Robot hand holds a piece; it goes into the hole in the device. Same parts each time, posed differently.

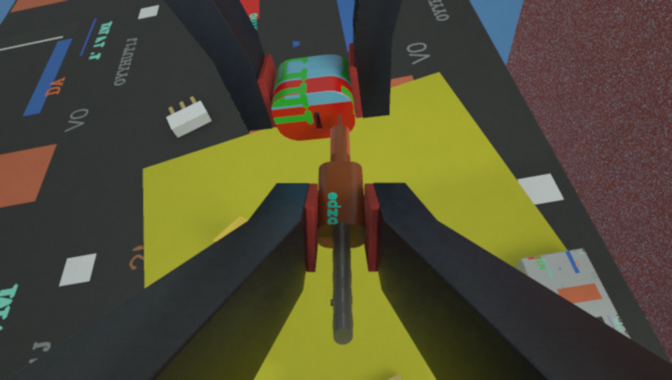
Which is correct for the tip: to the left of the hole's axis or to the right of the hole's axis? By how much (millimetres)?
6.4 mm right

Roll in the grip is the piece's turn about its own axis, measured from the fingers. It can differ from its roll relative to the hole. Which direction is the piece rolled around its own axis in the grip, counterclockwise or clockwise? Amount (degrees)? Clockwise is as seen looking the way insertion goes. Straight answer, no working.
0.0°

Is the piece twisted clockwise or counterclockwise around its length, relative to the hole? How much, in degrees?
8.2° clockwise

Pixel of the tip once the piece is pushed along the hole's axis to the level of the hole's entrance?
[339, 117]

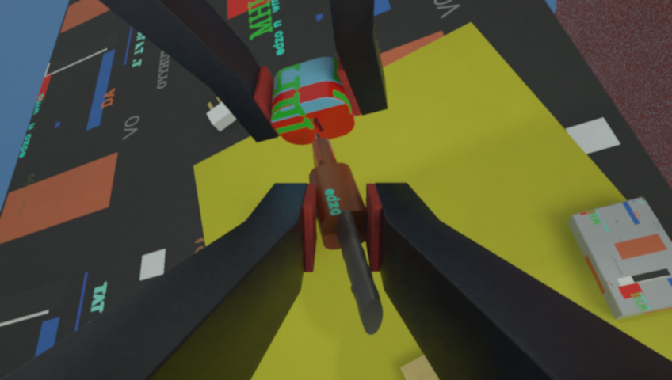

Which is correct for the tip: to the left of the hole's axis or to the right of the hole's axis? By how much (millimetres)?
0.1 mm left

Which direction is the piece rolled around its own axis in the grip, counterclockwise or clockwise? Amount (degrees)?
2.2° counterclockwise

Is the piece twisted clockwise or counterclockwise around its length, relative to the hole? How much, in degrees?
19.2° clockwise

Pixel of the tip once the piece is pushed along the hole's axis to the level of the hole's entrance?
[317, 130]

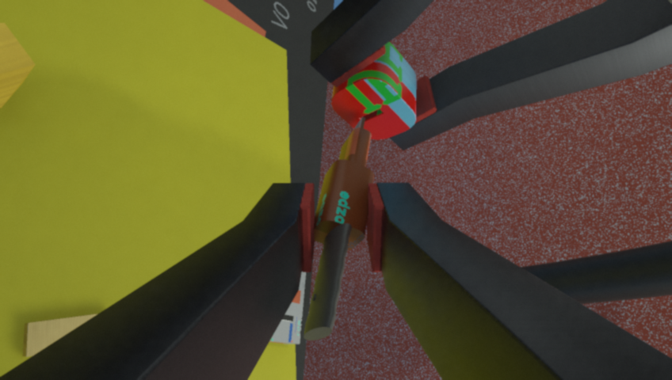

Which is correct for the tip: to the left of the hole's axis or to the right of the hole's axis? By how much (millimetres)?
3.2 mm left

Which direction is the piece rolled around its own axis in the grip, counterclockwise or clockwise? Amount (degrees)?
22.5° clockwise

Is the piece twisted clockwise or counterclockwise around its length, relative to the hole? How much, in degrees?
28.0° counterclockwise

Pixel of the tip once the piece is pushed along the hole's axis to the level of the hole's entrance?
[359, 120]

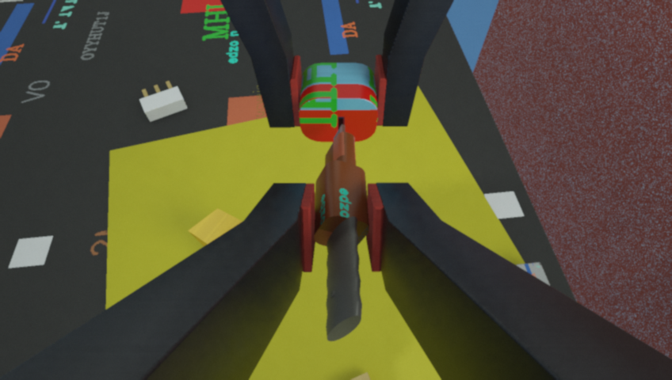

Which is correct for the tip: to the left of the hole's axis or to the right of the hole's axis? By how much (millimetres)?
0.6 mm left

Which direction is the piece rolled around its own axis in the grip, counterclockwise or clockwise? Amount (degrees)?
24.4° clockwise

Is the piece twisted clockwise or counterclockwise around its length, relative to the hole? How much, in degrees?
24.4° clockwise

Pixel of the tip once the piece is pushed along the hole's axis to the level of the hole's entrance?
[339, 120]

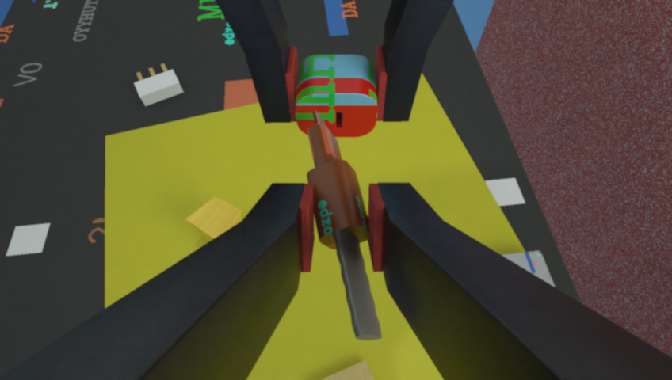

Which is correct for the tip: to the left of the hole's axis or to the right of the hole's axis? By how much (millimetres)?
6.0 mm left

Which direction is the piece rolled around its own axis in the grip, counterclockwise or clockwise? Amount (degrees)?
23.3° counterclockwise

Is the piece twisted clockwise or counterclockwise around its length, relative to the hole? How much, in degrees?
23.6° counterclockwise

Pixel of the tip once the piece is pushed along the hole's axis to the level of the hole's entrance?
[318, 109]

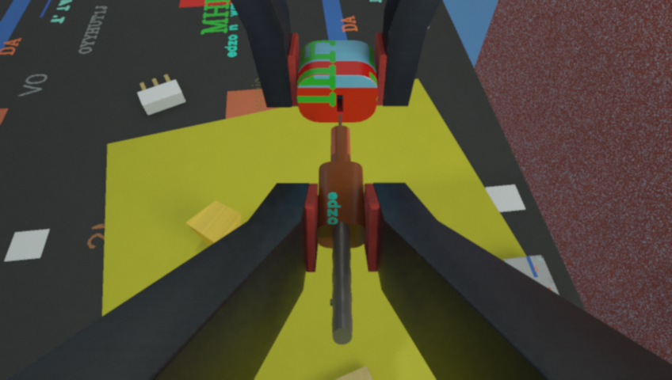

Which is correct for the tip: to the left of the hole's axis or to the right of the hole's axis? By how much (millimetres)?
0.0 mm

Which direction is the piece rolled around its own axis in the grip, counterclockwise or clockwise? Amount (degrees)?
0.0°

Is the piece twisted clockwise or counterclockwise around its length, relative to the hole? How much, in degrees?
0.0°

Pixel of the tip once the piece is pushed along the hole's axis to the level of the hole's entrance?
[339, 104]

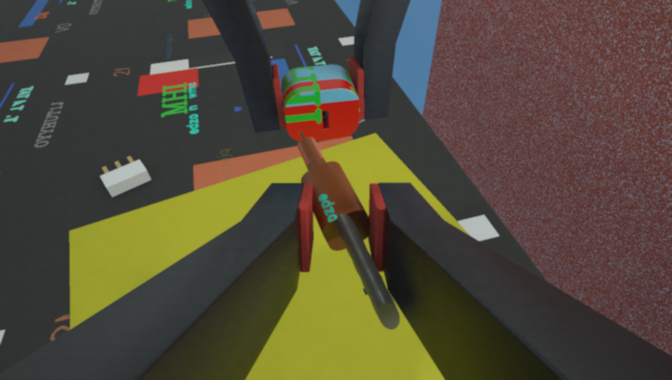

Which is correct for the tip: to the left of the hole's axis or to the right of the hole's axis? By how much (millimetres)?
7.8 mm left

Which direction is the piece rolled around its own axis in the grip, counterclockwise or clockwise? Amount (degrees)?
16.1° counterclockwise

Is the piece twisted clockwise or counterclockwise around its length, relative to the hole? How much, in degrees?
15.3° counterclockwise

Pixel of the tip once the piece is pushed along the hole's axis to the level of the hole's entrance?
[300, 120]

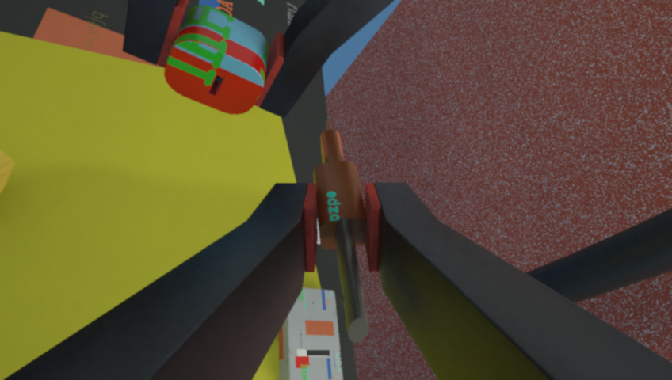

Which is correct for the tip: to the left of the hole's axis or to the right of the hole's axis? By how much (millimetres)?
31.6 mm right

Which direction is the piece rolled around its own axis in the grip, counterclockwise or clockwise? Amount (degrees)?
0.3° counterclockwise

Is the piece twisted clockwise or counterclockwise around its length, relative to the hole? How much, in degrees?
32.2° counterclockwise

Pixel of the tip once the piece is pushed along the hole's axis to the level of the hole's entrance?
[327, 127]
